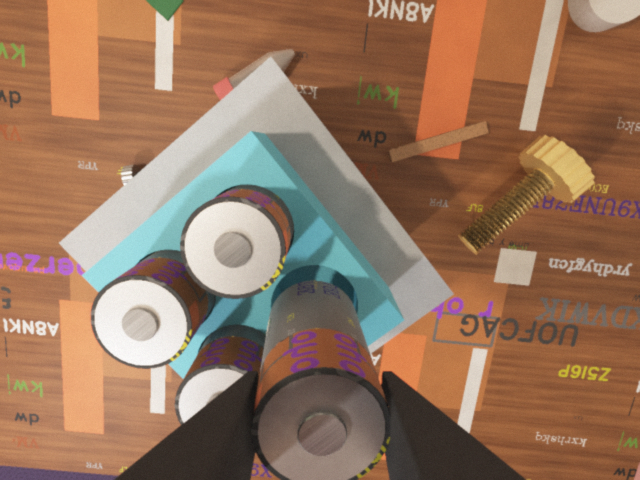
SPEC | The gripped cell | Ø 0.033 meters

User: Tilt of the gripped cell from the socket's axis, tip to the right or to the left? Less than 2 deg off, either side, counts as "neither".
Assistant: left

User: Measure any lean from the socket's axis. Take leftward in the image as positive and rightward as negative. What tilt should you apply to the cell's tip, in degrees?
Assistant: -3°

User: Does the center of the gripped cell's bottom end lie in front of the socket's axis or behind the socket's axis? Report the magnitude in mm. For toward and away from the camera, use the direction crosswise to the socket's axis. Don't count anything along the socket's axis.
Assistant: behind, 2.3 mm

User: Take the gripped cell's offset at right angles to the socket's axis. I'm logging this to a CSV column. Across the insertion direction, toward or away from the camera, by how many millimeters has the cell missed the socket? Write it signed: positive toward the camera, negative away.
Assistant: -2.3

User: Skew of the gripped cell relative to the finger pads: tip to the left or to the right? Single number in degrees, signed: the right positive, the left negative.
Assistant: -3

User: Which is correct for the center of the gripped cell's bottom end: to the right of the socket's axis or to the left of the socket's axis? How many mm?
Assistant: left, 0.3 mm

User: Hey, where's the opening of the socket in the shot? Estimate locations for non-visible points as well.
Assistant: [314, 306]

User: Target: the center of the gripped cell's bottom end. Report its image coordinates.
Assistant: [313, 321]

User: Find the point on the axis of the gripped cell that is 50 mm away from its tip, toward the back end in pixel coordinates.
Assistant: [319, 403]

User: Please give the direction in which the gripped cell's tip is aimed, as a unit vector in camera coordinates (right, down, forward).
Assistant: [-0.05, -0.23, 0.97]

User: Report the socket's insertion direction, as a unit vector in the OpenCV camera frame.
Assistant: [0.00, -0.23, 0.97]

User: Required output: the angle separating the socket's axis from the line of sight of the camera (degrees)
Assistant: 22 deg

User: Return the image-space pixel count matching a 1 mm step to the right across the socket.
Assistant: 2.5

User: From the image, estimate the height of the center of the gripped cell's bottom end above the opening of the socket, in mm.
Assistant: 9.0 mm

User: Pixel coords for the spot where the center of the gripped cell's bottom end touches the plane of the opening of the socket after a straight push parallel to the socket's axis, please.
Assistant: [313, 312]

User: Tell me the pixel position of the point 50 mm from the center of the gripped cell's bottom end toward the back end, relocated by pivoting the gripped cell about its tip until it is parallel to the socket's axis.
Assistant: [309, 403]
